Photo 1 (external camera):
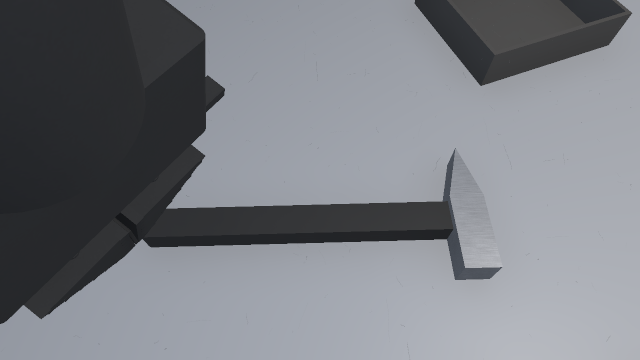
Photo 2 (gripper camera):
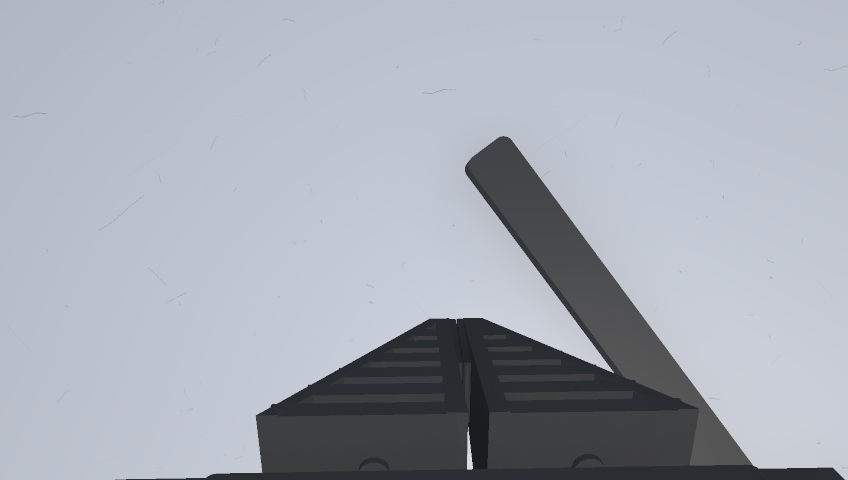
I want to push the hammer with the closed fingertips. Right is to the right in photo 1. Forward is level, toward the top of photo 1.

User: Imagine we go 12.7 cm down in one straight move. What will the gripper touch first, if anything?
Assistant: The table
